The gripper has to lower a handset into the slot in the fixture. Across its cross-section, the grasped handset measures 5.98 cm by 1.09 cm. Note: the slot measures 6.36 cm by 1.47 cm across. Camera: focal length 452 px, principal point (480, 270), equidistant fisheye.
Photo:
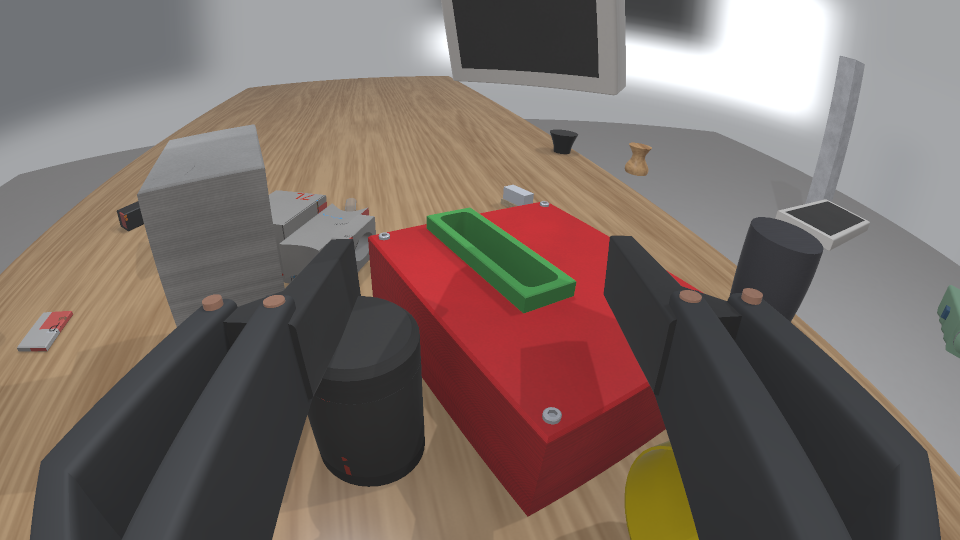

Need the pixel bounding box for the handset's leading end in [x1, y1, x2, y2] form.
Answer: [451, 73, 627, 96]

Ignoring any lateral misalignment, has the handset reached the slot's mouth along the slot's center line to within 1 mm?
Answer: No

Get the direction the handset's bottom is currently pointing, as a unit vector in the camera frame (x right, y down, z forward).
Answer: [0.12, 0.77, 0.63]

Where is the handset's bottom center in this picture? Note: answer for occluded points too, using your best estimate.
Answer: (534, 81)

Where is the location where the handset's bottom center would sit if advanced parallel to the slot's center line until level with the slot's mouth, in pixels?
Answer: (519, 246)

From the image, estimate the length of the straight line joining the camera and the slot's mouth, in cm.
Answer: 17.0 cm

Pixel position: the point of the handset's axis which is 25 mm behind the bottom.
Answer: (527, 7)

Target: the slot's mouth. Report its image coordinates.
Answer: (493, 243)

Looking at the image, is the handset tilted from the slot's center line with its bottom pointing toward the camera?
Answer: No

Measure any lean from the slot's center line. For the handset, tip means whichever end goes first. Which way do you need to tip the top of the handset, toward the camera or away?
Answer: away

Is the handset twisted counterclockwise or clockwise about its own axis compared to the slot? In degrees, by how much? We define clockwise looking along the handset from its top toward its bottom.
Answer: Counterclockwise, 24.9°

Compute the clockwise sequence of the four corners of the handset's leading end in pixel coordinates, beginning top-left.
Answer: (451, 81), (468, 73), (627, 86), (616, 96)
